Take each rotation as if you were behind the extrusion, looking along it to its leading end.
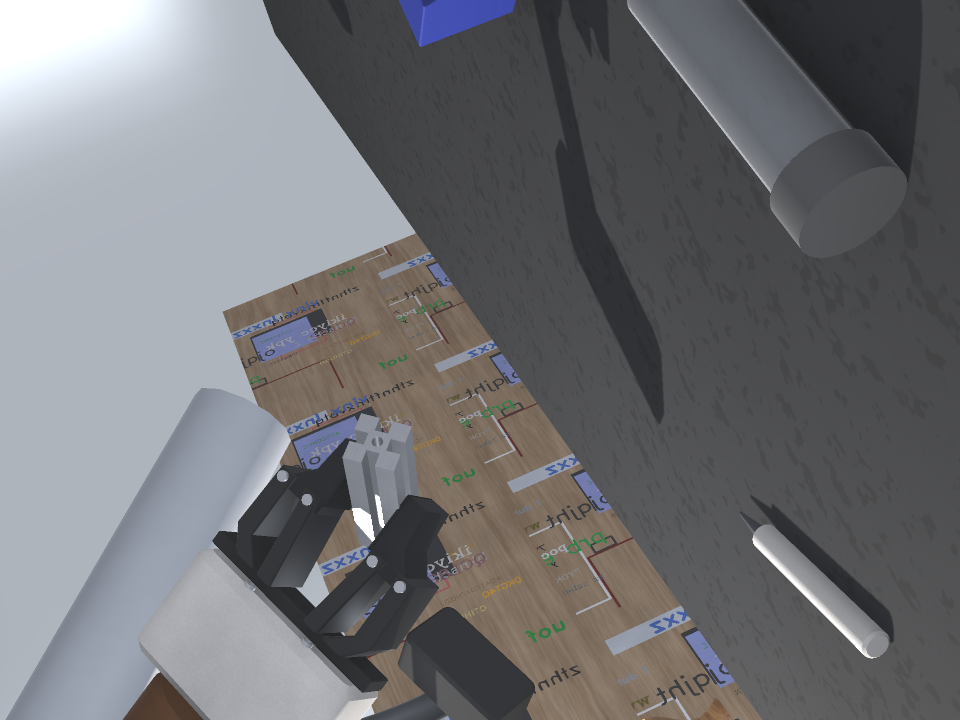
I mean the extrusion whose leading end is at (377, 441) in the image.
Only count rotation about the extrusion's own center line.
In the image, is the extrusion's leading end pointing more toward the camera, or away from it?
Toward
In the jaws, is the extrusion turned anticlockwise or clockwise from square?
Clockwise
